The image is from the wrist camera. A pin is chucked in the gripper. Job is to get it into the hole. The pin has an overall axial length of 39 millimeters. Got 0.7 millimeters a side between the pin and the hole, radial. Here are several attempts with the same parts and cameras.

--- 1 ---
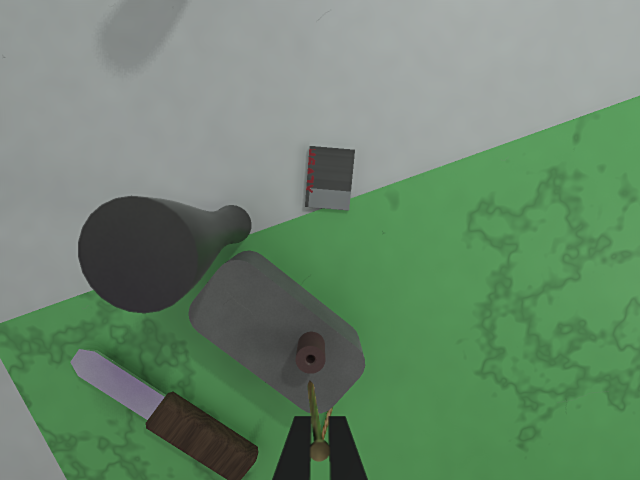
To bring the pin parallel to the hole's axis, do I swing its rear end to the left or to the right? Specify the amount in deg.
6° left

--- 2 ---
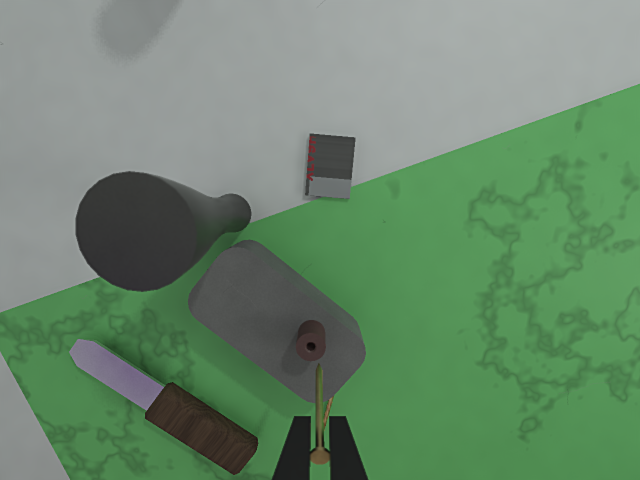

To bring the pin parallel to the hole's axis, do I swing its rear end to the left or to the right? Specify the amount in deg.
1° left

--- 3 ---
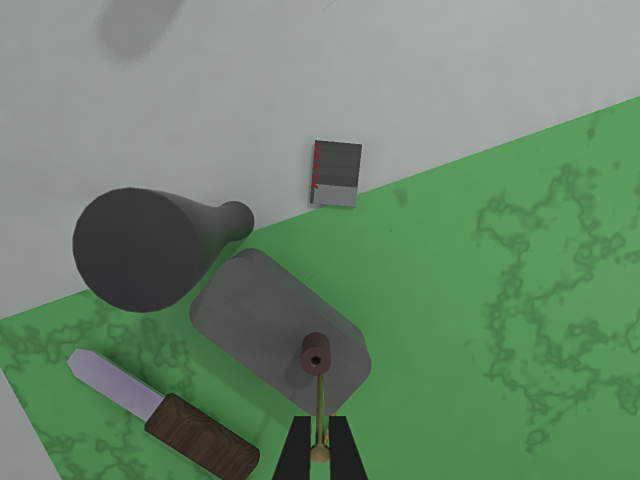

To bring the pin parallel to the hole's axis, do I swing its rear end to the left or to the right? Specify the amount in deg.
0°

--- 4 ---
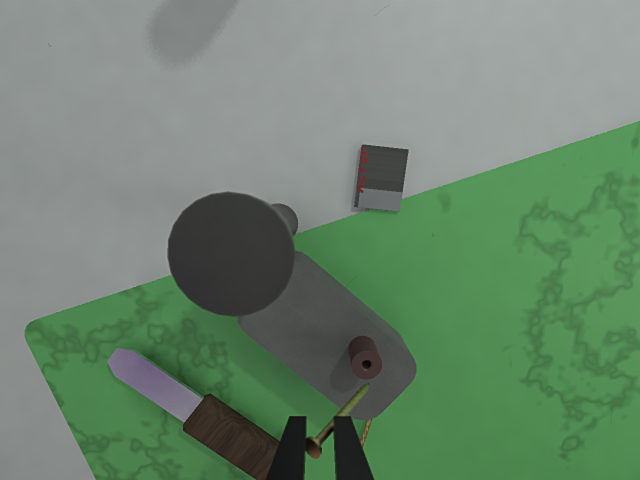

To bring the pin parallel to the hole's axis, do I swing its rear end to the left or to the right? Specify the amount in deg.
33° right
